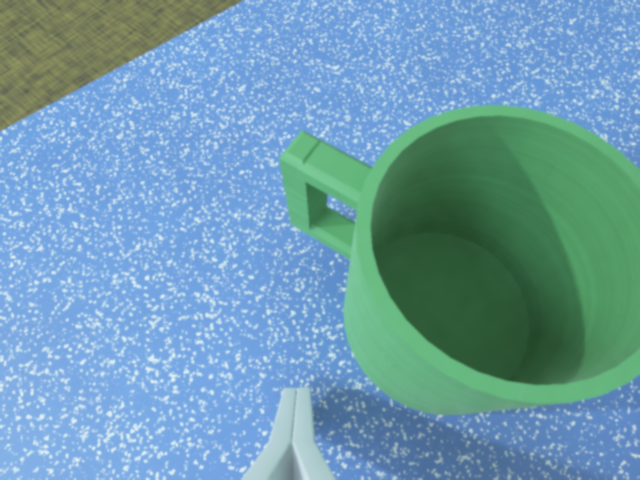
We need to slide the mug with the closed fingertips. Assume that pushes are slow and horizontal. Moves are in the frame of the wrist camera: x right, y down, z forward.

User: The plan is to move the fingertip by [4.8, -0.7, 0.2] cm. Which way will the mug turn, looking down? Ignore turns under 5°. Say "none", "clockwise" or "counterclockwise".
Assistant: counterclockwise
